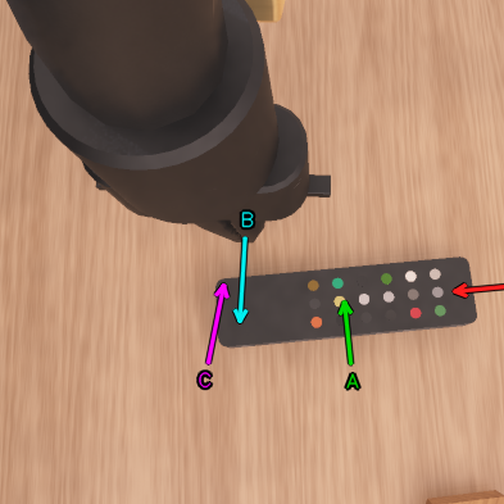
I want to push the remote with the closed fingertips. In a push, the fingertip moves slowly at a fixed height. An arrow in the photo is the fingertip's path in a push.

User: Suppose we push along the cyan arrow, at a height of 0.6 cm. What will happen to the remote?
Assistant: It slides, and turns counterclockwise by about 20° (seen from above).
